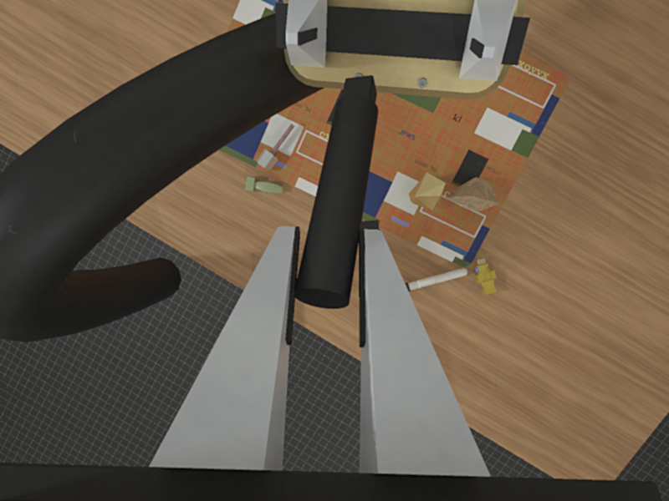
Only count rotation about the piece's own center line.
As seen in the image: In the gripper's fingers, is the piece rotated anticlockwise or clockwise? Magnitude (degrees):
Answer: anticlockwise, 17°

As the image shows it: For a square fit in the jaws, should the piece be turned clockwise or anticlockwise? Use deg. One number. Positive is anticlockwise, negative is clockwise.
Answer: -17

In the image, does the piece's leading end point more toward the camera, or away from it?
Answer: away

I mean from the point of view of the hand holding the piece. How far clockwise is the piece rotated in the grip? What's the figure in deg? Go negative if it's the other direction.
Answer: -17
